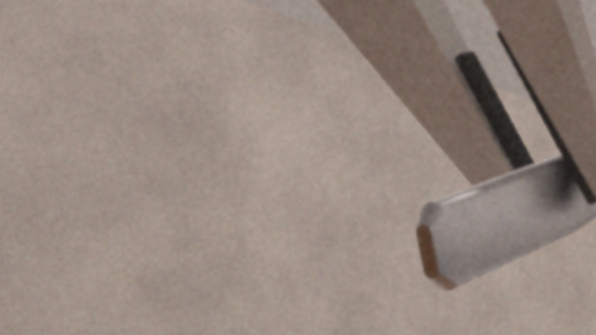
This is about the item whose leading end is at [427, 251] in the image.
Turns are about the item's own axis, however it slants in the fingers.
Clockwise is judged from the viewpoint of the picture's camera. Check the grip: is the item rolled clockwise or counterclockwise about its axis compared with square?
Clockwise
